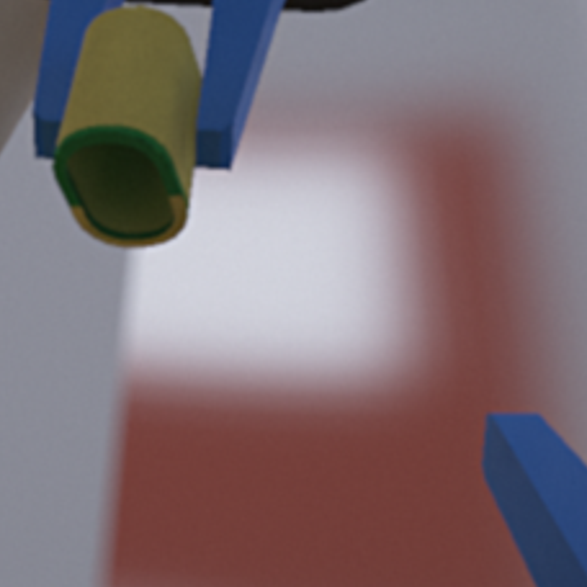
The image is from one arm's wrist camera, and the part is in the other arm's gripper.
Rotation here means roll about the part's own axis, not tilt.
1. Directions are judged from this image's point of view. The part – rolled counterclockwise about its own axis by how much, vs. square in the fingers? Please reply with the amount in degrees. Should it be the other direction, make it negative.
15
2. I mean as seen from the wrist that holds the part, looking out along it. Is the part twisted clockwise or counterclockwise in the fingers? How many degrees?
Clockwise, 15°
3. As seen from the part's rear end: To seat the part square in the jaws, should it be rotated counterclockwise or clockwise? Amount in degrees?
Counterclockwise, 15°
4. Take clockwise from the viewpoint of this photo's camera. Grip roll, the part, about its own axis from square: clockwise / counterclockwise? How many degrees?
Counterclockwise, 15°
